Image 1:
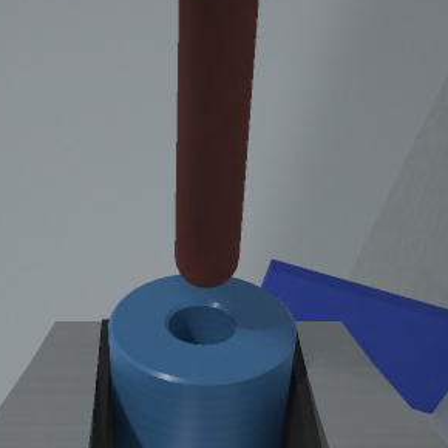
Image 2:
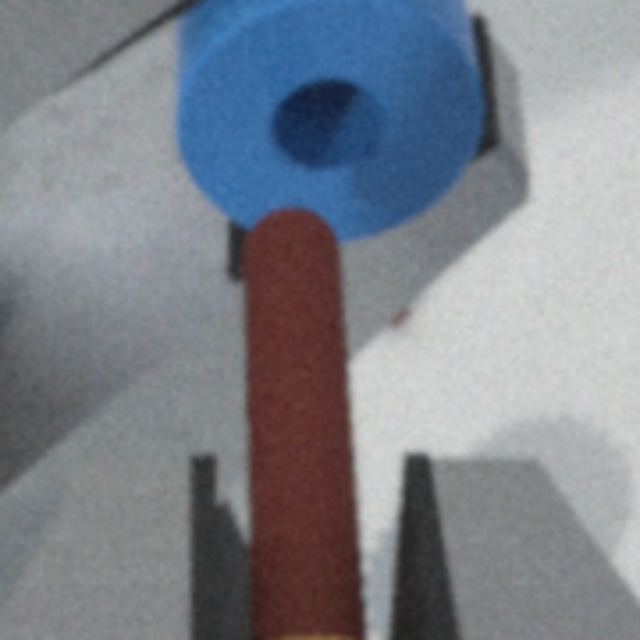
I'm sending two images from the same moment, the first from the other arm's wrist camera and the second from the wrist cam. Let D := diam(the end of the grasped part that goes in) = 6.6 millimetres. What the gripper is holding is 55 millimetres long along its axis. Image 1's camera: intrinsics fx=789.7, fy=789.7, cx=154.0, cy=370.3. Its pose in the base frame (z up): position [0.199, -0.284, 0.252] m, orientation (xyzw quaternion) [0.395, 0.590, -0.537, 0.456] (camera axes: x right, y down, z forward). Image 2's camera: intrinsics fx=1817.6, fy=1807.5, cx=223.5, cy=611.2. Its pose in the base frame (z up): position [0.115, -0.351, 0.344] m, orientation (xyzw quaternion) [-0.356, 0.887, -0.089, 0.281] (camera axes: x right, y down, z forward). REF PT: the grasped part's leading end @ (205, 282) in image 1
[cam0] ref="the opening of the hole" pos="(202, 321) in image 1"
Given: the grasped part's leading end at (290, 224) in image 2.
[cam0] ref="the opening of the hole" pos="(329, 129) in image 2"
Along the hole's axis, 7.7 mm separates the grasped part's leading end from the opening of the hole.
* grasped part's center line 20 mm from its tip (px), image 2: (300, 436)
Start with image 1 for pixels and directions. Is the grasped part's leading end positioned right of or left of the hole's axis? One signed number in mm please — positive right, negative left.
+0.2
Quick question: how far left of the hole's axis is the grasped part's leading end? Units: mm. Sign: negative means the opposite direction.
-0.2
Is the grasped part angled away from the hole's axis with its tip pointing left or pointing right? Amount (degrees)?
0°
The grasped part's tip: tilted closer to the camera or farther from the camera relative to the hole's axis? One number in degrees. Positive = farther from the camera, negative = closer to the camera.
0
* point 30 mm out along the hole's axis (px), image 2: (352, 441)
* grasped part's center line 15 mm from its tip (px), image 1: (212, 147)
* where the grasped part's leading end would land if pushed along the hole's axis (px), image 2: (286, 153)
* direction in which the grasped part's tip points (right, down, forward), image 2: [-0.01, -0.79, 0.61]
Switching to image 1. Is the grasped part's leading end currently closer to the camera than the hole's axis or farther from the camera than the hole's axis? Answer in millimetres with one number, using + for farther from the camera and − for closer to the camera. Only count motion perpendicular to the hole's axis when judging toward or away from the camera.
-3.6
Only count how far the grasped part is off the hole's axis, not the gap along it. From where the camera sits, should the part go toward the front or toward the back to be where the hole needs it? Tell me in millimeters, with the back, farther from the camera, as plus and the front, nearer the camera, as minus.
+3.6 mm
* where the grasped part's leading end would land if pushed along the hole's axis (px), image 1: (202, 340)
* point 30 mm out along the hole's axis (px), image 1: (214, 53)
